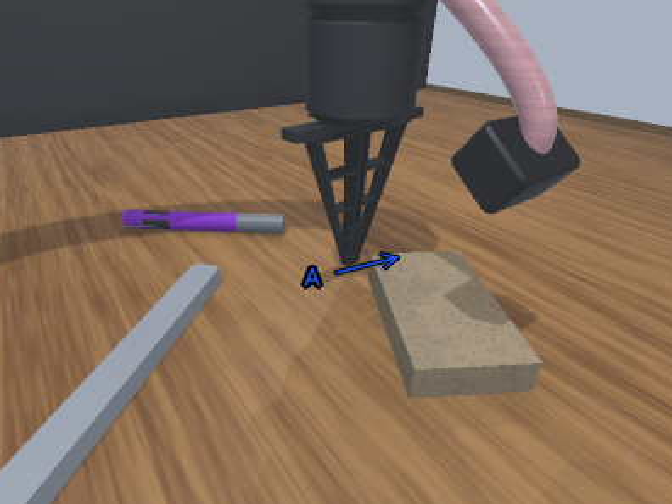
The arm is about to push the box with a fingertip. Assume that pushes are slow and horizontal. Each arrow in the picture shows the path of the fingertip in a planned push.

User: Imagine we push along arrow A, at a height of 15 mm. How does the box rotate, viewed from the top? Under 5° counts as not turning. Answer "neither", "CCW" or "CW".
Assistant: CW
